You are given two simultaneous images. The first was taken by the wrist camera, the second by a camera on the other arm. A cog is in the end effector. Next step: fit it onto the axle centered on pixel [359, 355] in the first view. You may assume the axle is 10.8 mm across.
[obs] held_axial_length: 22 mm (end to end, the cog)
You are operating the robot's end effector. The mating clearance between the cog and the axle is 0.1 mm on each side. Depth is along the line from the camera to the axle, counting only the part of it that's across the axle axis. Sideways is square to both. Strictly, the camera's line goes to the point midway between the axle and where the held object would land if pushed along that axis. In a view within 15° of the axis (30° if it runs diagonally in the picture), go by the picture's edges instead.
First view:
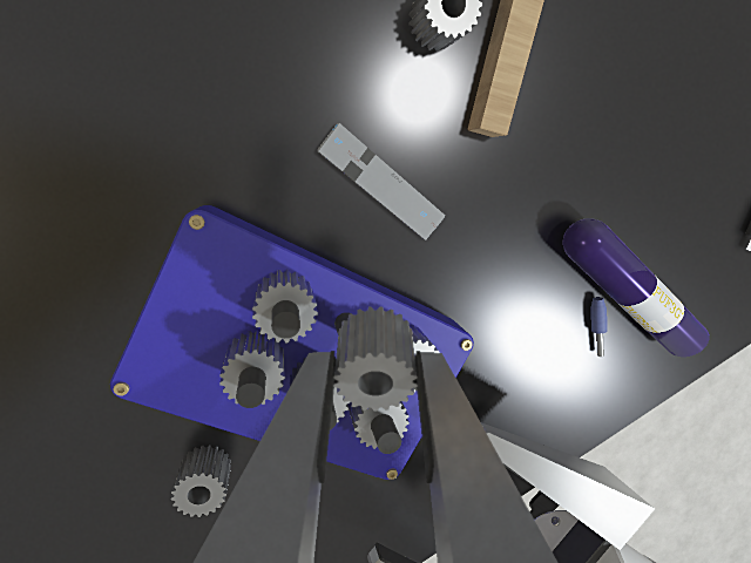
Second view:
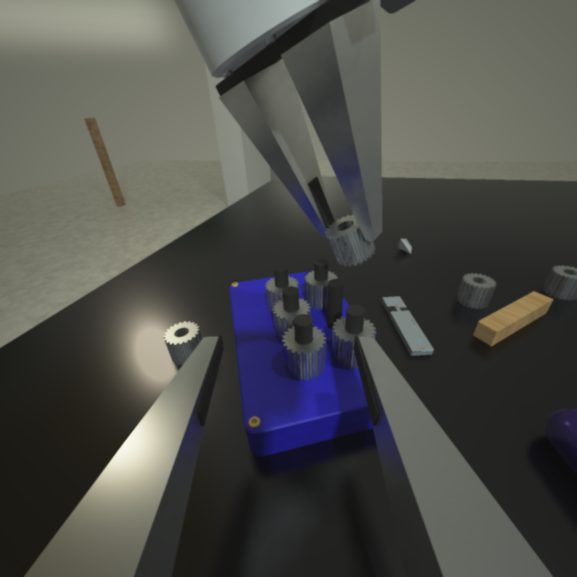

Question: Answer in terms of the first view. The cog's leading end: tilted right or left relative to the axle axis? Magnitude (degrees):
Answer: 18° right
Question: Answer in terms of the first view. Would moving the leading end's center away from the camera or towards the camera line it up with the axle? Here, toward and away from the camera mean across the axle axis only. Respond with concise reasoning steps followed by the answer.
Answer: The first view: leading end at (375, 335), axle at (359, 355)
The second view: leading end at (355, 254), axle at (336, 282)
Let g be the gap along the axis, d the offset away from the first view's camera, and s the offset to the right in the first view
s ≈ 8.6 mm
In the first view it looks -3.9 mm out along the axis: 0.45 g + 0.89 d - 0.05 s = -3.9
In the second view it looks 19.6 mm out along the axis: 0.85 g - 0.5 d - 0.14 s = 19.6
Solving: g = 17.1 mm, d = -12.5 mm
So: Away
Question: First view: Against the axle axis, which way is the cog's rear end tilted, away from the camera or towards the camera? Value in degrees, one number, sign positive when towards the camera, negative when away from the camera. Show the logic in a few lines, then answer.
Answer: Leading end at (375, 335)
20 mm back along its center line: (375, 378)
If it were straight, that would be at (389, 360)
The difference has a component of 12.1 px away from the camera
At about 2.84 px/mm, that's 12.1 / 2.84 = 4.3 mm
Its rear end leans asin(4.3 / 20) = 12° that way, so its leading end points towards the camera
So: -12
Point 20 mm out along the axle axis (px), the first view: (369, 378)
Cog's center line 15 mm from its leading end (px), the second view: (348, 235)
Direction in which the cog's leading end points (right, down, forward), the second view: [0.42, 0.73, 0.54]
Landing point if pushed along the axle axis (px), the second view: (353, 276)
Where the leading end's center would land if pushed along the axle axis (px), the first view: (366, 319)
